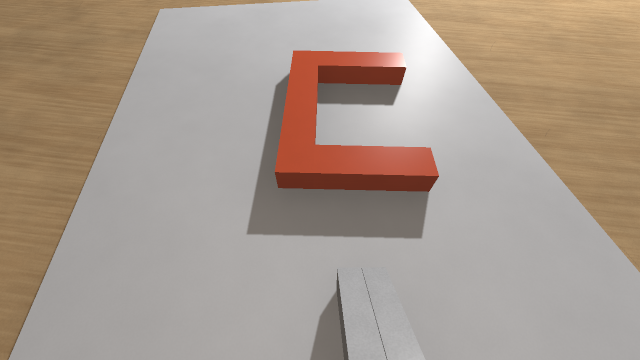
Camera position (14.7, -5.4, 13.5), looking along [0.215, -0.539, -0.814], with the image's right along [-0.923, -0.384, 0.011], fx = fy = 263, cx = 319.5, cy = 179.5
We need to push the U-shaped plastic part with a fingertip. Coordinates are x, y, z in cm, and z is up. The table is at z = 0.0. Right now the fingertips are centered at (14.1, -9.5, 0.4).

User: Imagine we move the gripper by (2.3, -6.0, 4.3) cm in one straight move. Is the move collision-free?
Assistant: Yes

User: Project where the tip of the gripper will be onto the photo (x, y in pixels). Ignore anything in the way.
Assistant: (363, 118)
